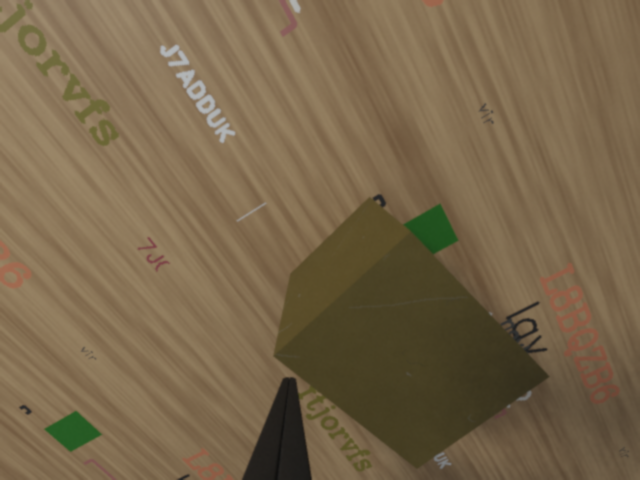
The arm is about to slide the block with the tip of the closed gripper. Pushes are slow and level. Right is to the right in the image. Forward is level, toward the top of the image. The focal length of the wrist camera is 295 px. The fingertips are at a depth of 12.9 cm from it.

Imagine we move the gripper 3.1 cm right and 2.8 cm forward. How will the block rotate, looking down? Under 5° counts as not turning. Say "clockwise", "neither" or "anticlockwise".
neither

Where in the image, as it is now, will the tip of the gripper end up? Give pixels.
(361, 324)

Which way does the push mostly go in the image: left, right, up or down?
right

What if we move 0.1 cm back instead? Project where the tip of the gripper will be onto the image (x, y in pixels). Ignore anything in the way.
(289, 382)

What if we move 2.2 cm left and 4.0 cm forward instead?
(232, 299)
